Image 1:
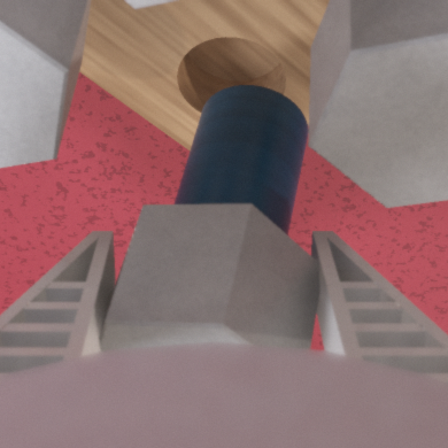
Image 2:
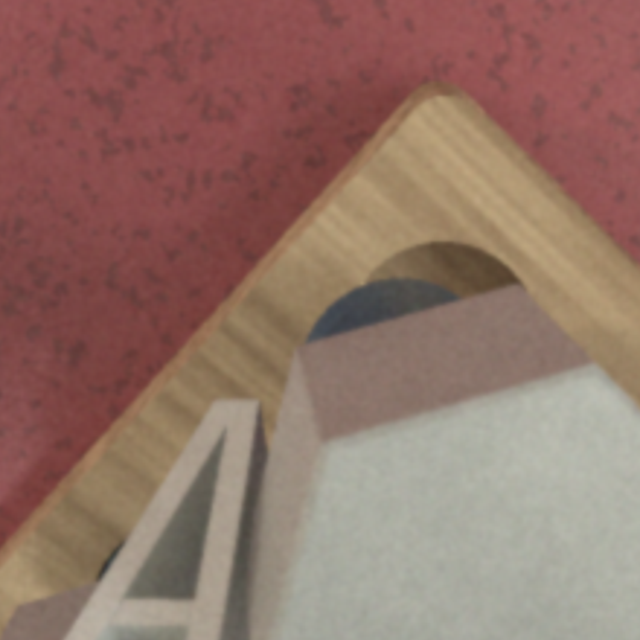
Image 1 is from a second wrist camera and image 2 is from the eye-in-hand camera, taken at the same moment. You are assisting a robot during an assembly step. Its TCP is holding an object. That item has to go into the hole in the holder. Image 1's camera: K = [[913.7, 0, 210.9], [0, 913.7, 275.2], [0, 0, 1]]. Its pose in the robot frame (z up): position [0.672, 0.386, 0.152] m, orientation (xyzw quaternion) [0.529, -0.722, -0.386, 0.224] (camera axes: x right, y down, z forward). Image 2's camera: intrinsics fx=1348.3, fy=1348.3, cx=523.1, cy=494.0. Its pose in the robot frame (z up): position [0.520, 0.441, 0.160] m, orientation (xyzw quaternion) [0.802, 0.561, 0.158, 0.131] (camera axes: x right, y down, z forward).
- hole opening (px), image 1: (231, 81)
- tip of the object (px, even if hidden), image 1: (256, 119)
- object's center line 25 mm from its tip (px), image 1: (230, 219)
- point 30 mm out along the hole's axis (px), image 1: (218, 194)
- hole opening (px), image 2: (443, 336)
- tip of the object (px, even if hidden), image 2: (396, 369)
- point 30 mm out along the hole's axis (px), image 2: (460, 428)
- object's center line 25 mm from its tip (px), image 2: (435, 450)
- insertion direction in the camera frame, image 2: [-0.11, -0.39, 0.92]
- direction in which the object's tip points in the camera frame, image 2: [-0.22, -0.37, 0.90]
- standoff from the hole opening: 11 mm
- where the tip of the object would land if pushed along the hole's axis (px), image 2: (394, 340)
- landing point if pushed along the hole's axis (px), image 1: (259, 81)
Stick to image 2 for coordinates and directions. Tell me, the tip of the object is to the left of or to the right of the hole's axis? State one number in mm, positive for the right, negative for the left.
-5
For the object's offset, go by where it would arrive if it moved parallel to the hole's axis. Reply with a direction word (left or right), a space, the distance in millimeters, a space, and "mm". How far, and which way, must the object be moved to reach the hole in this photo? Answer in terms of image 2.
right 5 mm
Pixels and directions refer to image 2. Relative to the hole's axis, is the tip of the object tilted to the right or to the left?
left
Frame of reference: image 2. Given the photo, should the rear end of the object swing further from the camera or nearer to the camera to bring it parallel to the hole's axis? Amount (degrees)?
0 deg
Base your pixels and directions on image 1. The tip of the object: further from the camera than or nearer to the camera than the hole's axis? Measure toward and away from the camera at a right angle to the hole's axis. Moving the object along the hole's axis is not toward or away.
nearer
